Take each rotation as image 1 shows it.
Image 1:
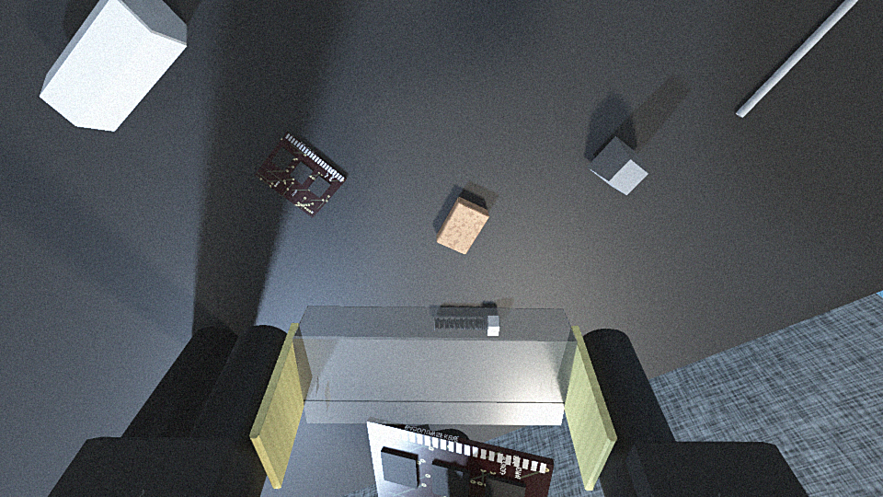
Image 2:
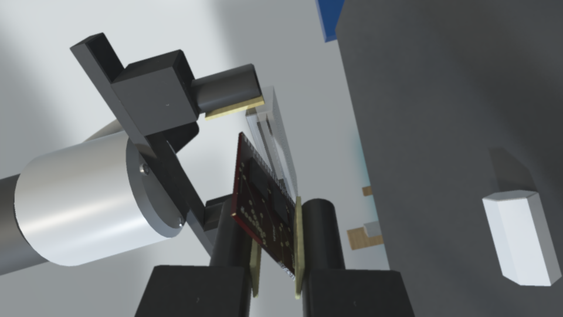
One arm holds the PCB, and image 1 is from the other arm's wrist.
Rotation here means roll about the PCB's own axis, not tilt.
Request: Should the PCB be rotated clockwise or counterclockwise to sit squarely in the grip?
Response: counterclockwise
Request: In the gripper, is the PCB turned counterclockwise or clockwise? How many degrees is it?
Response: clockwise, 29.5 deg
